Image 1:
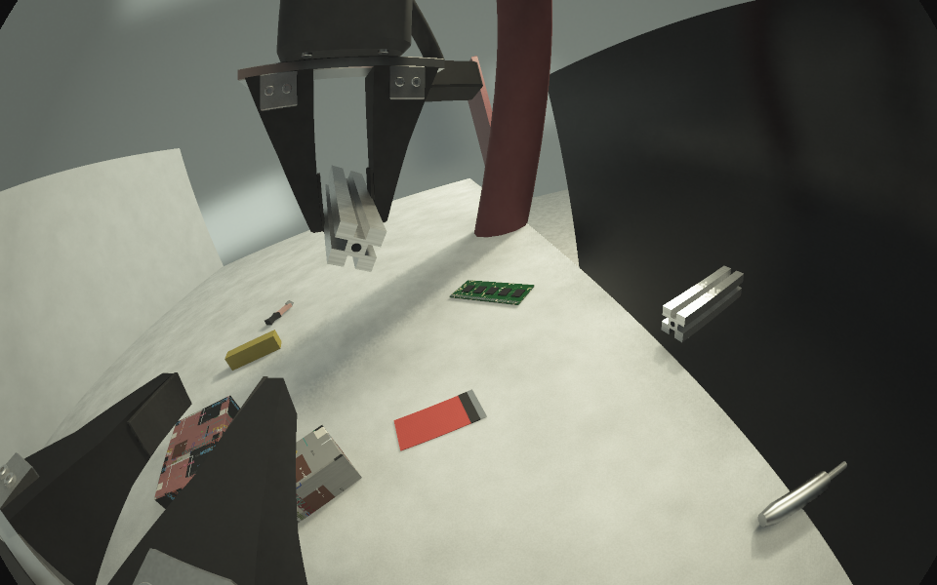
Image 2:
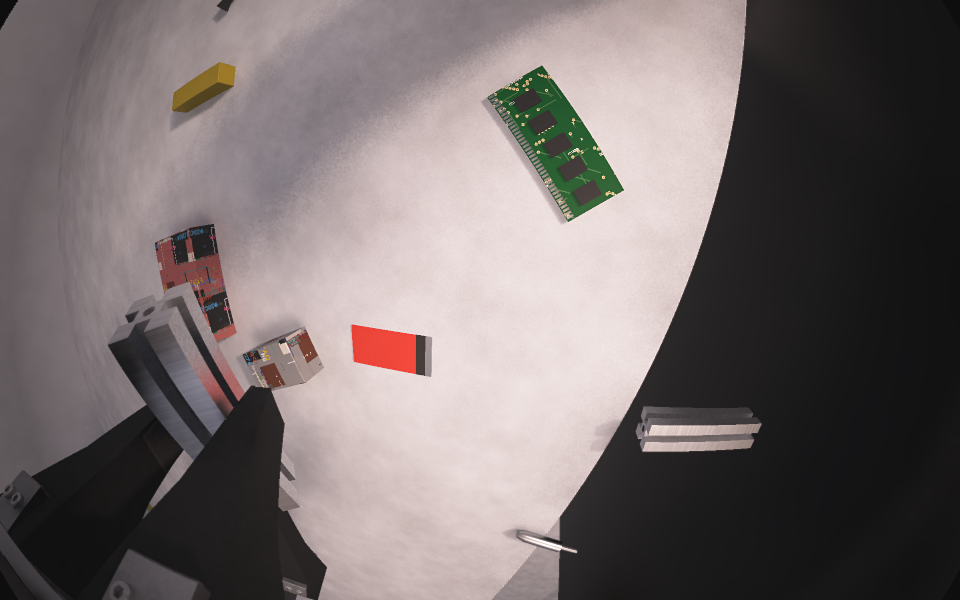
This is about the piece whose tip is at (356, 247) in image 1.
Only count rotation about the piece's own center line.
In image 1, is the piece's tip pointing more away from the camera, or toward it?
toward
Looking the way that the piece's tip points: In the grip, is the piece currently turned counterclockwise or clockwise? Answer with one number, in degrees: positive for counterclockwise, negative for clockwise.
+22
